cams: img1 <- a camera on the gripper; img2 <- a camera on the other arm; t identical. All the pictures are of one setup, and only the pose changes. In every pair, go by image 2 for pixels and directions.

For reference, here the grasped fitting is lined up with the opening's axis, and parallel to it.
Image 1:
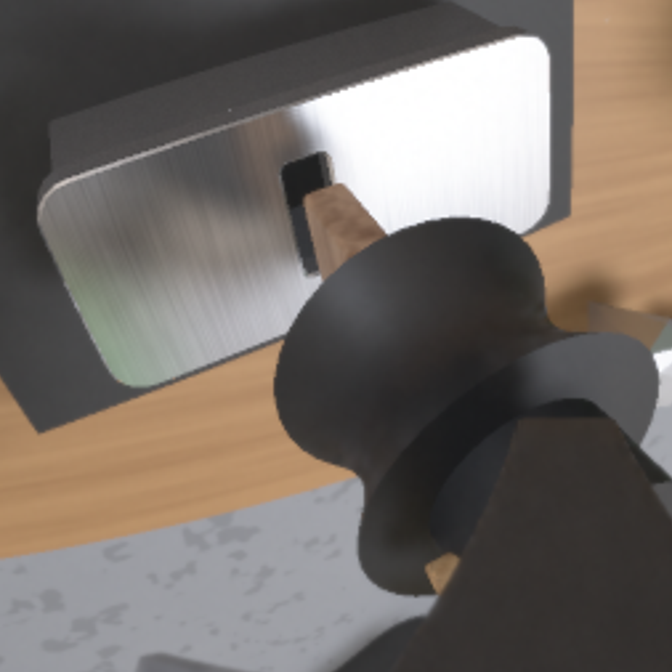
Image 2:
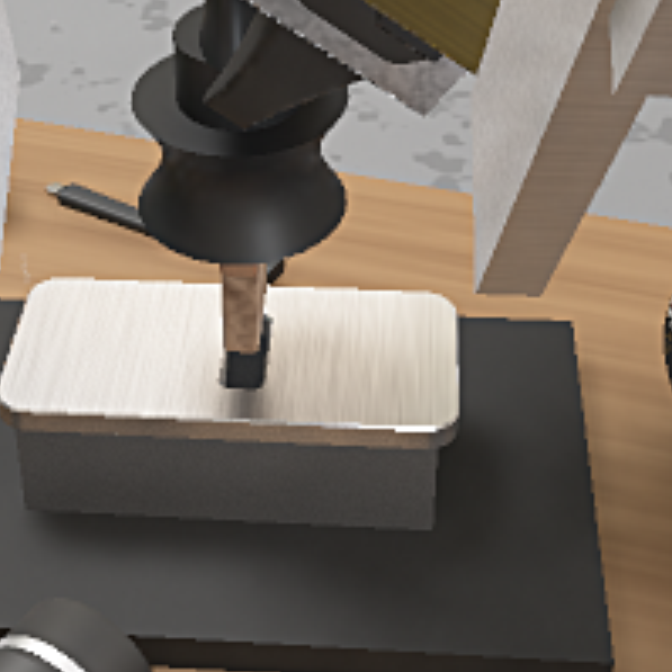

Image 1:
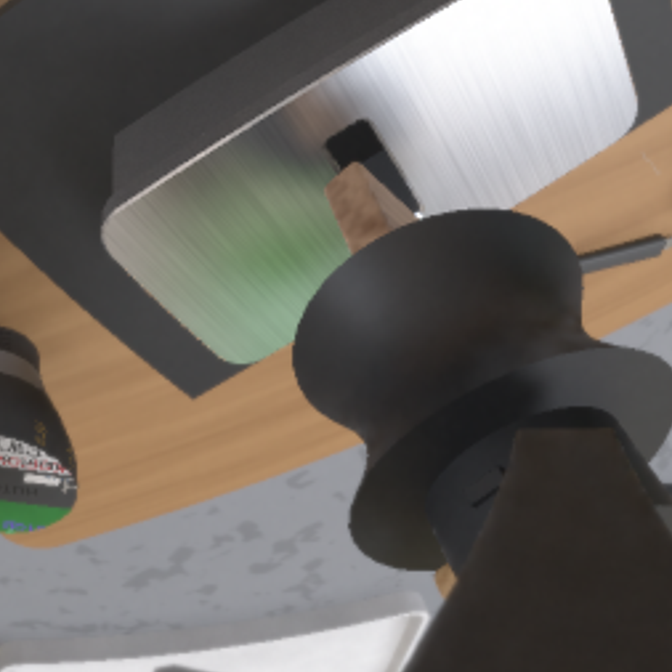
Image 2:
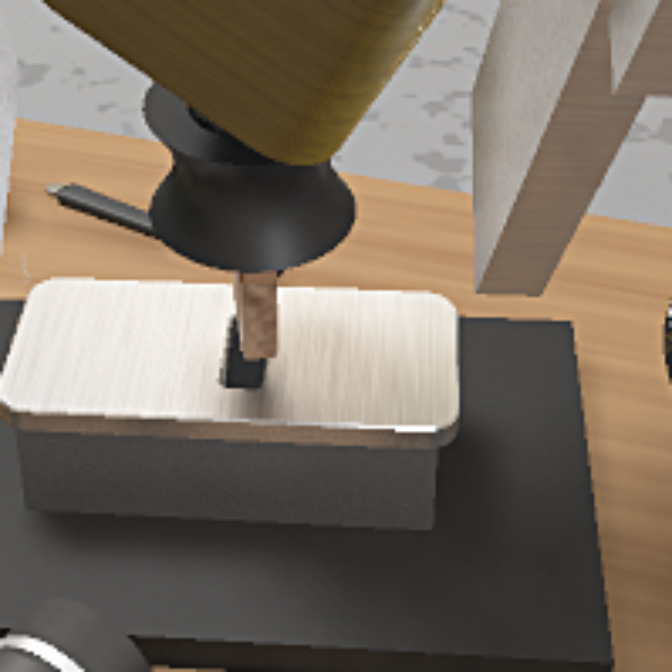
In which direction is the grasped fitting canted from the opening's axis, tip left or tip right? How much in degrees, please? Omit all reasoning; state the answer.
0 deg

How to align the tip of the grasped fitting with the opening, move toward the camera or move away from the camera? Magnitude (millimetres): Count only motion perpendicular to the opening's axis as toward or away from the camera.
Toward, 0.9 mm

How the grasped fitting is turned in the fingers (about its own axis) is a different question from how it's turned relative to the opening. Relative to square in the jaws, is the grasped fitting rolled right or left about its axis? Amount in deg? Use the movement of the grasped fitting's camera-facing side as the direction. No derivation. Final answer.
Right, 31 deg

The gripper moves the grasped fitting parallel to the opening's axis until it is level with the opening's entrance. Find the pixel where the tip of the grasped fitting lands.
(255, 346)

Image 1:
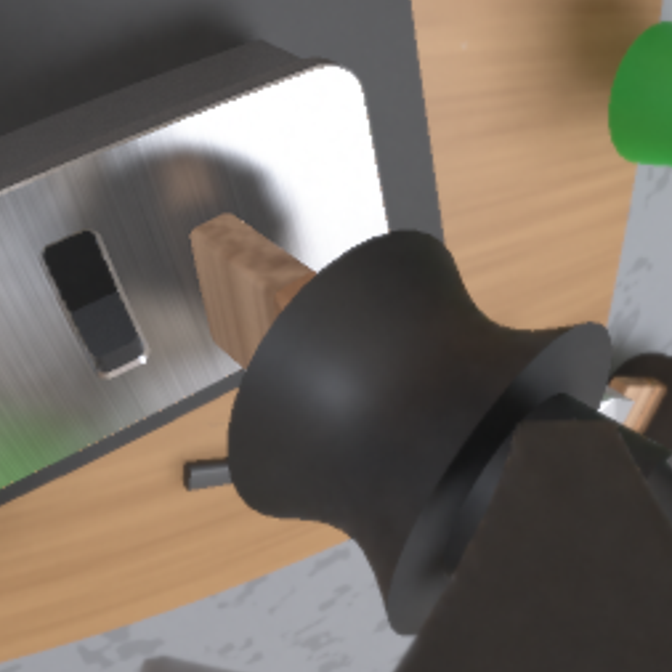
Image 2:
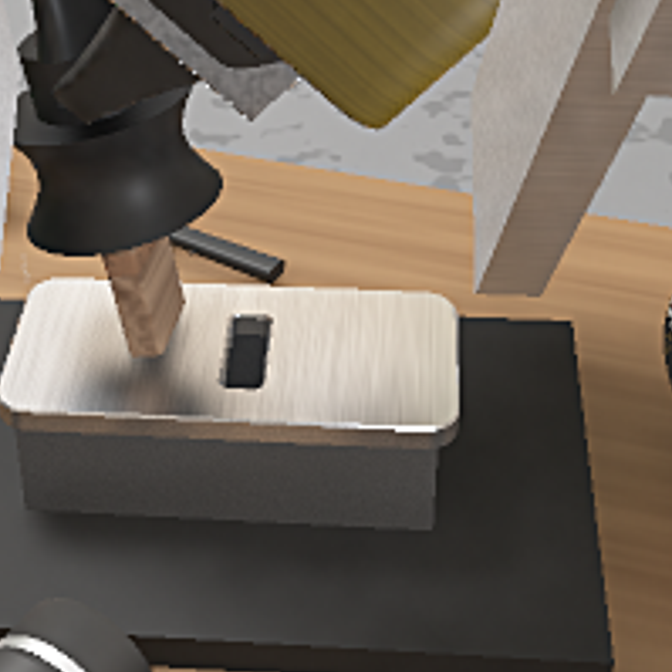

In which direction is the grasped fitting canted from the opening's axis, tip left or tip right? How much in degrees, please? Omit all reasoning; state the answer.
Right, 11 deg

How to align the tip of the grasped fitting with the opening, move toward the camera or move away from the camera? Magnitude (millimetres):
Toward, 4.9 mm

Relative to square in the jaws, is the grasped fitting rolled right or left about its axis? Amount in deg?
Left, 6 deg

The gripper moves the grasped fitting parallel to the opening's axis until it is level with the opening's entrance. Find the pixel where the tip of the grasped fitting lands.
(159, 337)

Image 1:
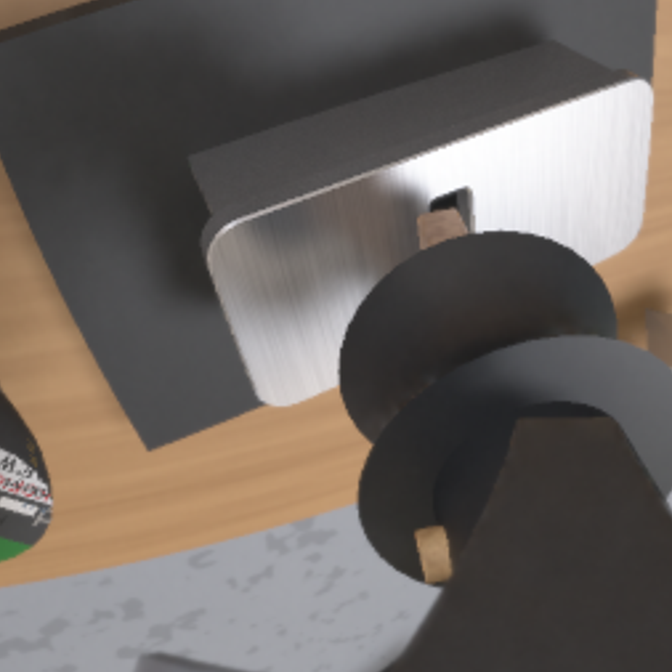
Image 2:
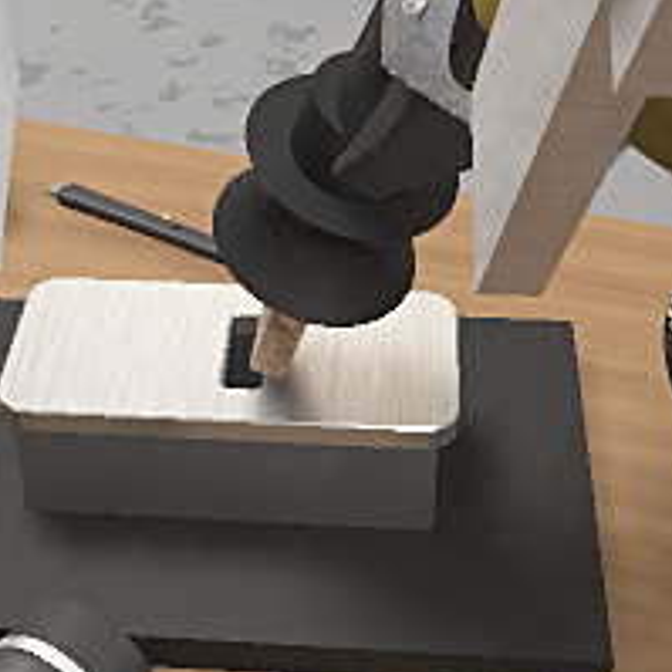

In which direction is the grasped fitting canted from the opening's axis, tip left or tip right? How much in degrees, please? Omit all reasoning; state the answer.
Left, 16 deg

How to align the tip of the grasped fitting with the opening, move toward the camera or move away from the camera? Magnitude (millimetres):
Away, 2.6 mm

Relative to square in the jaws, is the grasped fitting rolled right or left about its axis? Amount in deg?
Left, 2 deg

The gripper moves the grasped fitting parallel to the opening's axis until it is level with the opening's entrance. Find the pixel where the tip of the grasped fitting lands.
(273, 359)

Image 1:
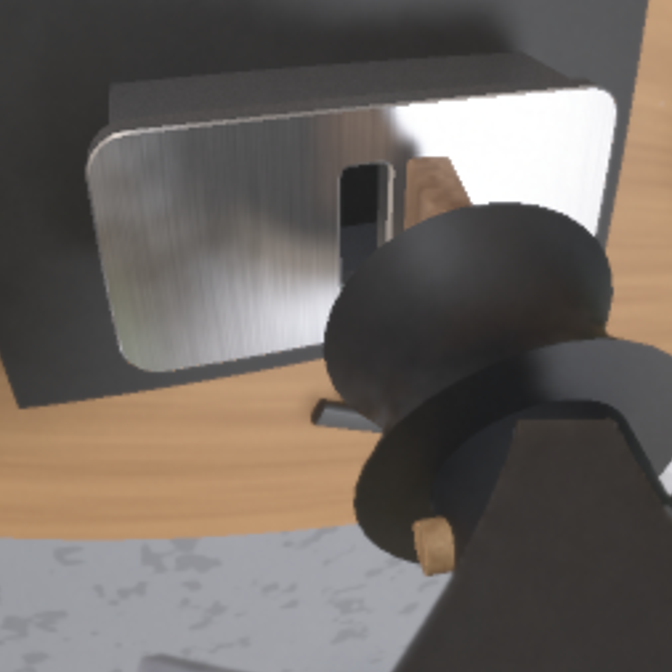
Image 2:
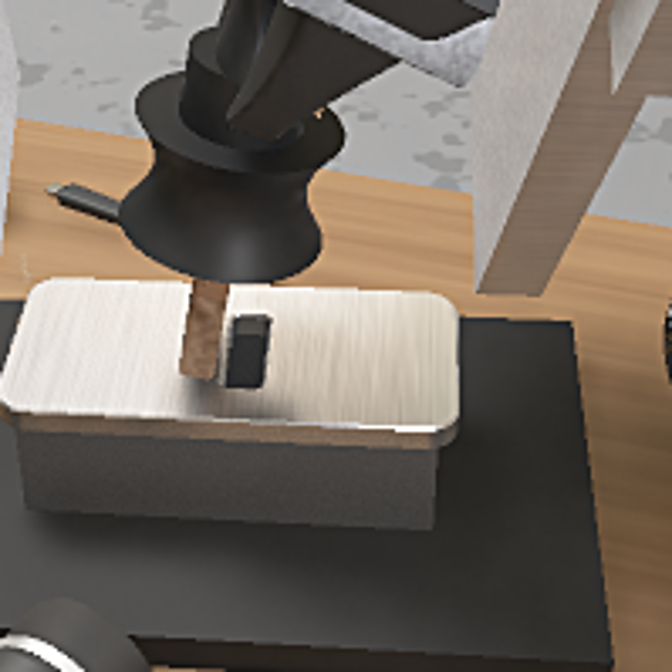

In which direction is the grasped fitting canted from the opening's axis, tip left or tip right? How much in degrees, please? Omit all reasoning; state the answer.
Left, 11 deg

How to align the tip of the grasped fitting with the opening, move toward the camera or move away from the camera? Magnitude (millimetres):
Away, 1.8 mm

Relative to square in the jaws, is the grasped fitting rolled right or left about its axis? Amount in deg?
Left, 8 deg

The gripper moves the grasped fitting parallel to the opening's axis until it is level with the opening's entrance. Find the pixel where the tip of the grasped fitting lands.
(199, 358)

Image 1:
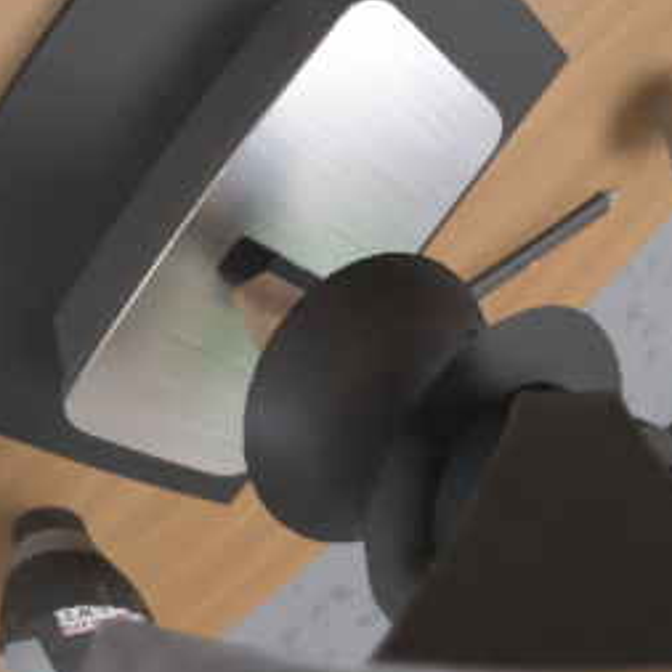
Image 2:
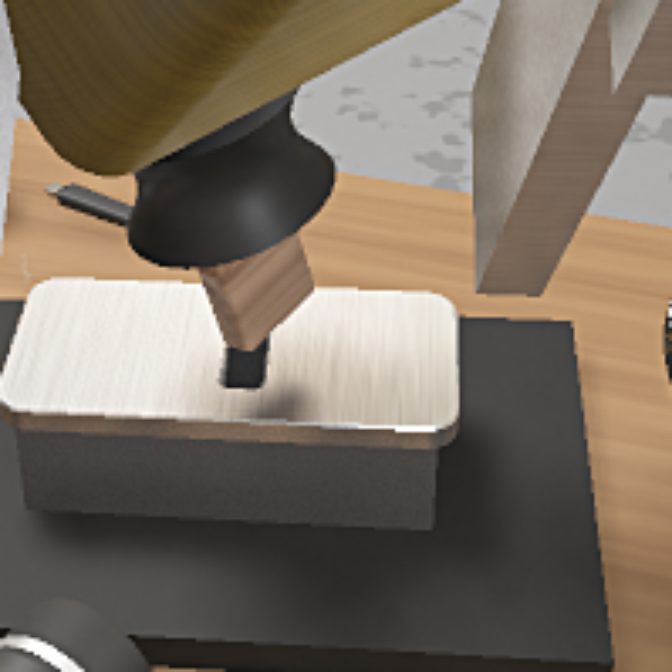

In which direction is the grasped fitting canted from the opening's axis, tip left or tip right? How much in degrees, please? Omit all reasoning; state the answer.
Right, 15 deg

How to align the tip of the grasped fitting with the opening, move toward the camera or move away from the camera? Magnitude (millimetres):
Away, 3.4 mm

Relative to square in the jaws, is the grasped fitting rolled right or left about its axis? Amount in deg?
Left, 2 deg

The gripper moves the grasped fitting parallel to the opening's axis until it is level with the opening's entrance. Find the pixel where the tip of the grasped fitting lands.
(271, 361)
